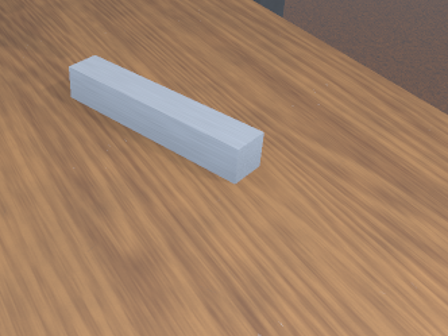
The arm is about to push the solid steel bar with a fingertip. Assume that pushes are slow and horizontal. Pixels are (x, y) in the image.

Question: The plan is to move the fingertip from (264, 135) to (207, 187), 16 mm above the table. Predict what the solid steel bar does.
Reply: It slides, and turns clockwise by about 30° (seen from above).
